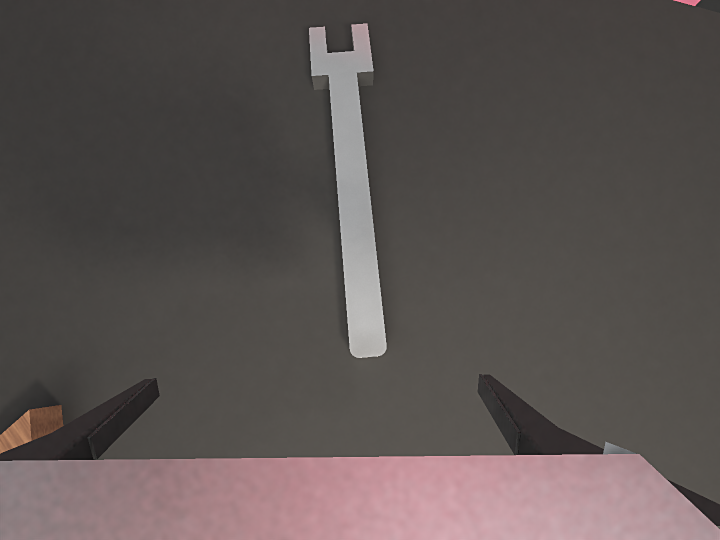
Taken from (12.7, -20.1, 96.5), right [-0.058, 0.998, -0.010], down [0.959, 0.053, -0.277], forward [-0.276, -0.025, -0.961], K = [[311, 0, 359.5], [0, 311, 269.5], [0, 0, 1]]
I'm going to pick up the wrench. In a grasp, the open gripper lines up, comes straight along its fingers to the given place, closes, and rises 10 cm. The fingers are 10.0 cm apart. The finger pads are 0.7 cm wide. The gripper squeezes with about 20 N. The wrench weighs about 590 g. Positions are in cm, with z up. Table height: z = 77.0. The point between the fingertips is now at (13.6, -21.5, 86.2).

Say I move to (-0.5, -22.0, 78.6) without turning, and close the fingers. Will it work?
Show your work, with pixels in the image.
Open fingertips: (271, 154) and (420, 152)
Their height above the table: 1.6 cm
Way in: clear.
Between the pads: nothing. They close 0.2 cm short of it.
Answer: No.

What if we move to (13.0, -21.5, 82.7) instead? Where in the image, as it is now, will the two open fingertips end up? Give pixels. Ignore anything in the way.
(212, 365) and (448, 362)

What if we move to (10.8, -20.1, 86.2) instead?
(218, 301) and (516, 297)
